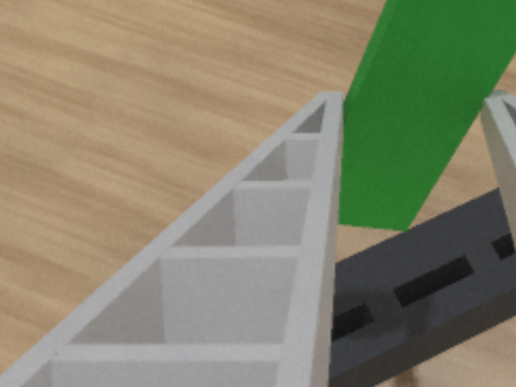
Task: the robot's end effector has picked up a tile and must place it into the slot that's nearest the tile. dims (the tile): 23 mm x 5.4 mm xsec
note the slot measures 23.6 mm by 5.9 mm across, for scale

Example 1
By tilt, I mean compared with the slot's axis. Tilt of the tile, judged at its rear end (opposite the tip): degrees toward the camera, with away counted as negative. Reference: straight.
-6°
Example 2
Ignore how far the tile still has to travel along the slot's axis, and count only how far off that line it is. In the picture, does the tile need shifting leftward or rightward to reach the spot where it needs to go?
It needs shifting leftward.
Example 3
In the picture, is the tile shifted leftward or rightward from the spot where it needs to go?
It's shifted rightward.
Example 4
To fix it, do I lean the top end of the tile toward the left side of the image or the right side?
Left side
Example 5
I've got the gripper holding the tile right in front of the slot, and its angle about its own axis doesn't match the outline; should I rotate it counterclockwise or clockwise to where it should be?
Rotate it 26° counterclockwise.
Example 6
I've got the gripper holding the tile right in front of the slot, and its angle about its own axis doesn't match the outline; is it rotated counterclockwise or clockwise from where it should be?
It's rotated 26° clockwise from where it should be.
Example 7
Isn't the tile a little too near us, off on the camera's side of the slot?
No
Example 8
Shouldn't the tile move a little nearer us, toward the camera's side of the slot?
Yes
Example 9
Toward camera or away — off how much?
2.4 mm away from the camera.
